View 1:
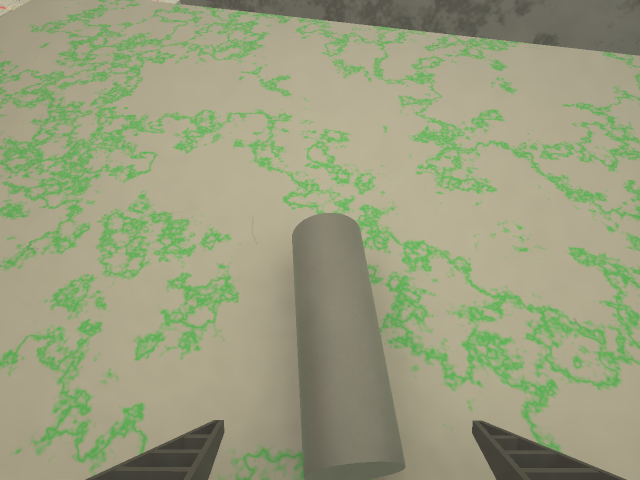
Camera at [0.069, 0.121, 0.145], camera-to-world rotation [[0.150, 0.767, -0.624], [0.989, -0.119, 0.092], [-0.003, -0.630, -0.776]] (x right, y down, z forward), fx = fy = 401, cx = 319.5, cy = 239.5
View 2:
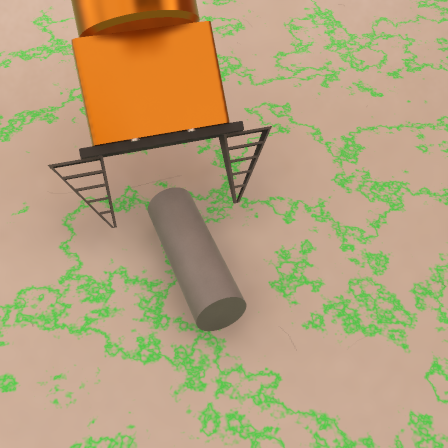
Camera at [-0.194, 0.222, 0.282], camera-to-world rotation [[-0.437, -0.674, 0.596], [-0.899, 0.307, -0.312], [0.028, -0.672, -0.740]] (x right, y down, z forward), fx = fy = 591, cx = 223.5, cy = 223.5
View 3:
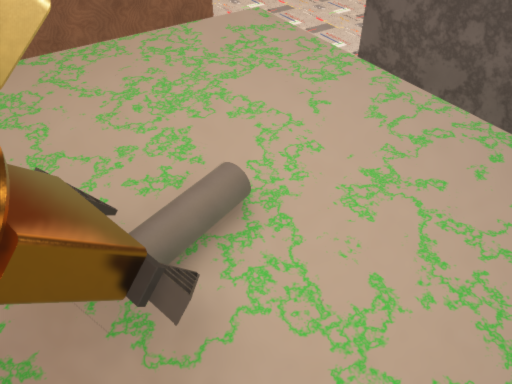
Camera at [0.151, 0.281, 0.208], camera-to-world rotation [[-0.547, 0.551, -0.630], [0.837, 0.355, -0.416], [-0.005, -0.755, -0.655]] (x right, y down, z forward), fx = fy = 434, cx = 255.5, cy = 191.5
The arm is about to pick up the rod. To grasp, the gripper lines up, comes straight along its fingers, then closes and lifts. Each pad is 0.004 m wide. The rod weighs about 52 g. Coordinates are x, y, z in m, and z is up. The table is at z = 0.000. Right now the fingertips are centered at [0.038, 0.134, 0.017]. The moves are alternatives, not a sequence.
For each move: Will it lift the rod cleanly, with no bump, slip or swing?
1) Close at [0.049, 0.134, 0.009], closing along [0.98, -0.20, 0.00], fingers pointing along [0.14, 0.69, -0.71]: No.
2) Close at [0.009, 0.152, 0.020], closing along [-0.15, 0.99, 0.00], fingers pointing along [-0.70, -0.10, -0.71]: Yes.
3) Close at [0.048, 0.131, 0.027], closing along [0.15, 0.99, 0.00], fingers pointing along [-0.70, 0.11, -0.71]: No.
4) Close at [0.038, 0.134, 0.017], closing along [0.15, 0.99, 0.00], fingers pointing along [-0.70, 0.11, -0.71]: Yes.
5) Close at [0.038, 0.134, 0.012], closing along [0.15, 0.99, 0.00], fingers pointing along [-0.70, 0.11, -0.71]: Yes.
